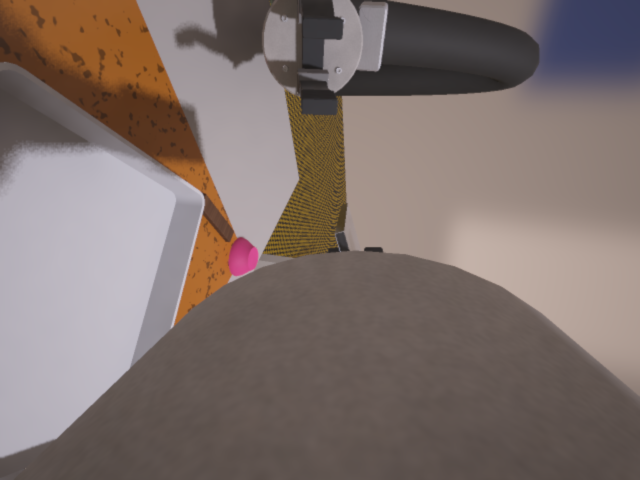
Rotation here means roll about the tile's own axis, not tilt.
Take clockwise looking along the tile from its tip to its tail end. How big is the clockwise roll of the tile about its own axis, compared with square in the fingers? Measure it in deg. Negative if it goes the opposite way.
14

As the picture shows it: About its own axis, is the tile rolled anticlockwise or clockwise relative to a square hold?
anticlockwise
